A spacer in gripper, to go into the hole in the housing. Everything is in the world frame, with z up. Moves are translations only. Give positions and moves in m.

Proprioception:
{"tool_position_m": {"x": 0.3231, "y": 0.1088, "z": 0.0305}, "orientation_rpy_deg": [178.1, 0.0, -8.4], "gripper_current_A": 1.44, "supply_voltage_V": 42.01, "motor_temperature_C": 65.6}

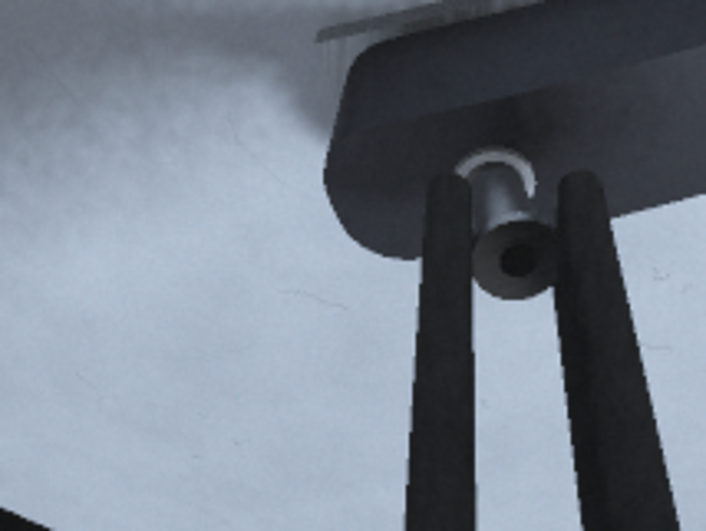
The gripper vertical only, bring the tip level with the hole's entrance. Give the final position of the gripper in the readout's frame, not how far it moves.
{"x": 0.3231, "y": 0.1088, "z": 0.0232}
